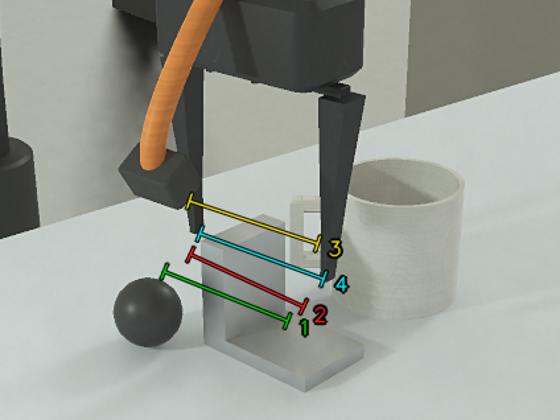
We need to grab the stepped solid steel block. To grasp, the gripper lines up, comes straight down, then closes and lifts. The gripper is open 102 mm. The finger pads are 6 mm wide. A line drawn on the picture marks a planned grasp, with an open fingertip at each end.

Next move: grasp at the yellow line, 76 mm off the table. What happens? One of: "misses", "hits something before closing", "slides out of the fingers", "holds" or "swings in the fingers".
misses
